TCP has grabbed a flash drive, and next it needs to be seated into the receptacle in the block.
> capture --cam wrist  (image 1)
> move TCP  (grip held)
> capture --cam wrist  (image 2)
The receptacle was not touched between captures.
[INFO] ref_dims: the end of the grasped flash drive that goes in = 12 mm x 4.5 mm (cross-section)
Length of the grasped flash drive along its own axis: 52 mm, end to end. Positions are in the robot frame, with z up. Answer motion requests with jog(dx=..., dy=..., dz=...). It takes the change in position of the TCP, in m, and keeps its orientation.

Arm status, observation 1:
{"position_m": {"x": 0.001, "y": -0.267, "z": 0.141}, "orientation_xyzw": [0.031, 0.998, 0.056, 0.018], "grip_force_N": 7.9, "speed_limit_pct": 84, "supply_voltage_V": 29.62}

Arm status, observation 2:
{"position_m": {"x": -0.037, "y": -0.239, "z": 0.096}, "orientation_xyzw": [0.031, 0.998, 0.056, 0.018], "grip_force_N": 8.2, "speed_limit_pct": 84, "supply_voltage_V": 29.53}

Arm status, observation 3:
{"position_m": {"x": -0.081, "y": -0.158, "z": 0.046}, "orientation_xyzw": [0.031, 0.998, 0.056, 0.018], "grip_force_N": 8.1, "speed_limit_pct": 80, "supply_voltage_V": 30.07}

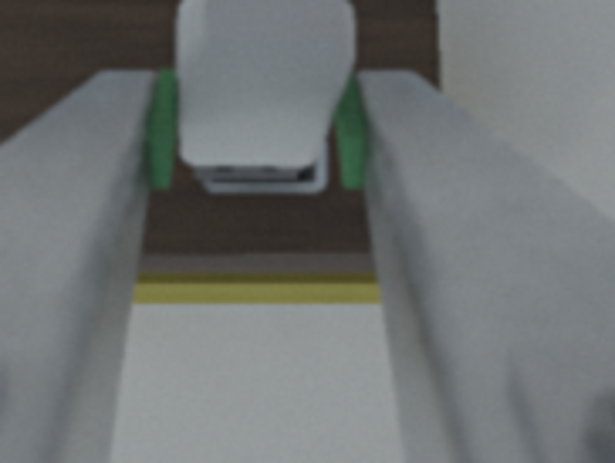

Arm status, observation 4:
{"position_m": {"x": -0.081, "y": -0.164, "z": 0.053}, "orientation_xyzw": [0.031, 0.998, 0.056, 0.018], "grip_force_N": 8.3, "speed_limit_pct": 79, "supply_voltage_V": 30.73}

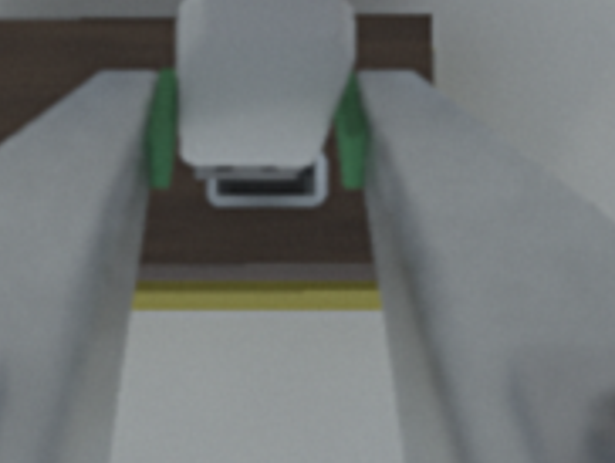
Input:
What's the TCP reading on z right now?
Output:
0.053

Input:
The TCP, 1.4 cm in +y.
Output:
jog(dx=0.000, dy=0.014, dz=0.000)

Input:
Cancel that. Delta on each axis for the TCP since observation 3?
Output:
{"x": 0.000, "y": -0.006, "z": 0.007}
